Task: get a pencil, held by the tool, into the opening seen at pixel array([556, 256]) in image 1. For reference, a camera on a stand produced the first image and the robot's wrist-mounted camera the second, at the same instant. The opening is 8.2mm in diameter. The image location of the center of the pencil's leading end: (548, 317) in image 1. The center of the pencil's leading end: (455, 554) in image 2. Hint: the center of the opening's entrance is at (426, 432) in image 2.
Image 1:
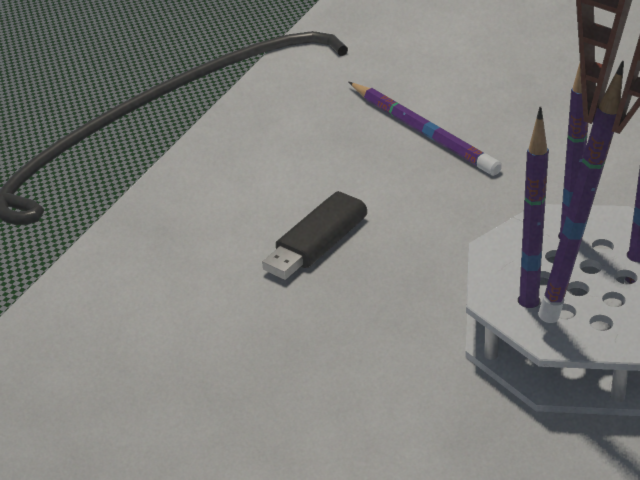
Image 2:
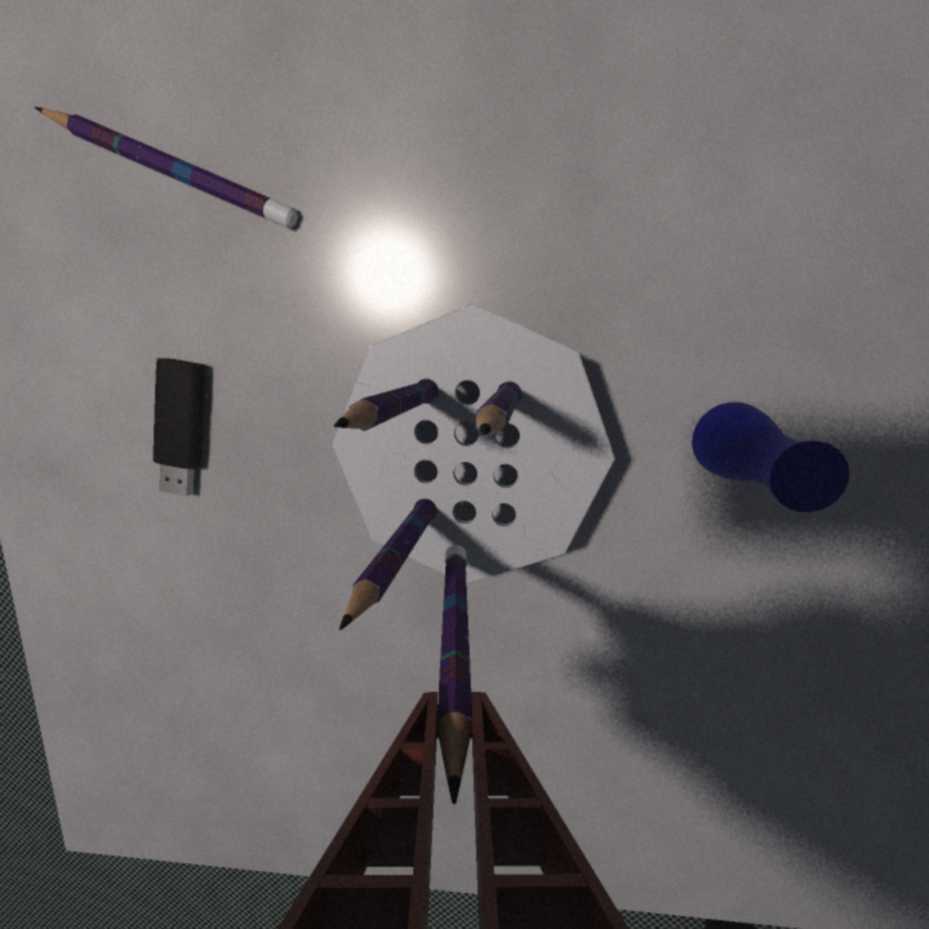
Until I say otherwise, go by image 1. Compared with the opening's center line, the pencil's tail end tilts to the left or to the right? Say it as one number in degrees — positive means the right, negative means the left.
9

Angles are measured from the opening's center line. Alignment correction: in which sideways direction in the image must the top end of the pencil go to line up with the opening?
Left

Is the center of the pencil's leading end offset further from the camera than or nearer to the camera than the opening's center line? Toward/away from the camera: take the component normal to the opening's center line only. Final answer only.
Nearer

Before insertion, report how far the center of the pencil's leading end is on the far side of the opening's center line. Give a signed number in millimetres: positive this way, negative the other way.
-41
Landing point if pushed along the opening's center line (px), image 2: (458, 547)

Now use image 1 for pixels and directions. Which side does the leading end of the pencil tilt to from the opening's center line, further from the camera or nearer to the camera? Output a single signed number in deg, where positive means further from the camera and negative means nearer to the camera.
1
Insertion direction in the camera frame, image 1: [0.06, 0.78, 0.63]
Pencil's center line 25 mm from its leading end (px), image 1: (563, 264)
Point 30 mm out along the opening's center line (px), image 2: (404, 448)
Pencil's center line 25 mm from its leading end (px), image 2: (455, 584)
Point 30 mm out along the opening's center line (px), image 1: (561, 192)
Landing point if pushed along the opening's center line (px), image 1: (547, 332)

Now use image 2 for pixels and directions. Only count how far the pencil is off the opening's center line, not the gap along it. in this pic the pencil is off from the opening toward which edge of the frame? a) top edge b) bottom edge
b

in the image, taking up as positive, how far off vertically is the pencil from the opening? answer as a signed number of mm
-40 mm
